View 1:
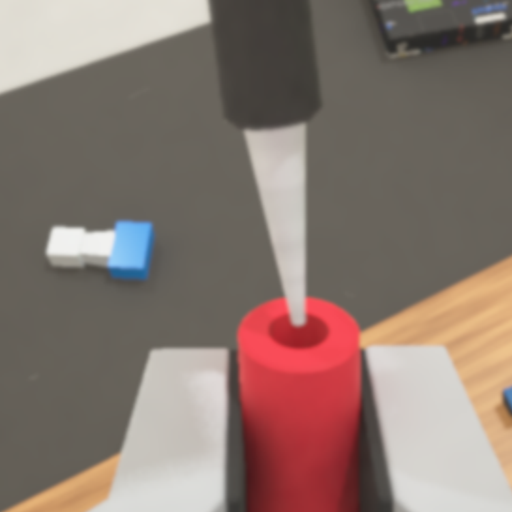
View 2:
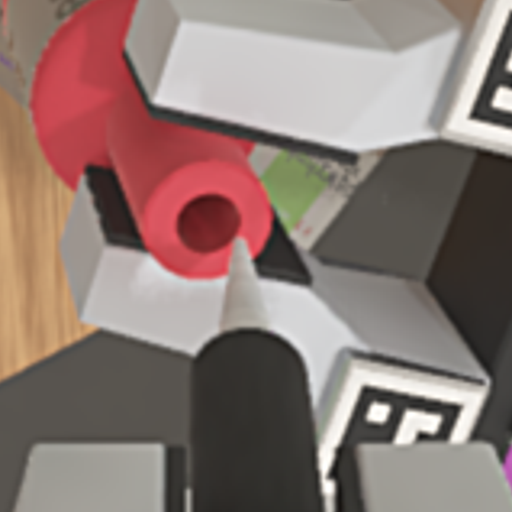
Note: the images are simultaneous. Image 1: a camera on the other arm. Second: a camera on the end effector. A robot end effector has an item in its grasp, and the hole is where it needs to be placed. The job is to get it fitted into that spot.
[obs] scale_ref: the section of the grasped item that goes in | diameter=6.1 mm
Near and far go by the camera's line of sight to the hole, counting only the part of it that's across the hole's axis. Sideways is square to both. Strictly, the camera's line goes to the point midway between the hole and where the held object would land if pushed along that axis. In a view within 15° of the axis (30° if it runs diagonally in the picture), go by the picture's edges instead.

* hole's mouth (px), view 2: [208, 223]
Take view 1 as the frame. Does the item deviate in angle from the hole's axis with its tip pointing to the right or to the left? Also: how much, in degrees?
right, 6°
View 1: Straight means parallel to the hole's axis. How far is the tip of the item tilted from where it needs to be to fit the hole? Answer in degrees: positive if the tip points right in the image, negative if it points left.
+6°
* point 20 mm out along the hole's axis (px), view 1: [295, 160]
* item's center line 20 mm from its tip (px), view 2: [247, 362]
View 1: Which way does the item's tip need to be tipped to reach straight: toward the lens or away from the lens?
Away from the lens, by 11°.
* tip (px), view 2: [239, 243]
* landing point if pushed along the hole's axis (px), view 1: [299, 345]
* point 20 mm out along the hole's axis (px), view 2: [260, 331]
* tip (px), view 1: [298, 322]
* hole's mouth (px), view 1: [298, 330]
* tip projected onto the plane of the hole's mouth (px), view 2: [232, 229]
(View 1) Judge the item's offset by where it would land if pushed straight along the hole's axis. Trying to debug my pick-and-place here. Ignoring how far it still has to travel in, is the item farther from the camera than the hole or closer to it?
Closer
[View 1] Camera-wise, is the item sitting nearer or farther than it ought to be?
nearer
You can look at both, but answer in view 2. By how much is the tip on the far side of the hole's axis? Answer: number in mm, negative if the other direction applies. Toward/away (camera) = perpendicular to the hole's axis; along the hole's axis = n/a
+1.8
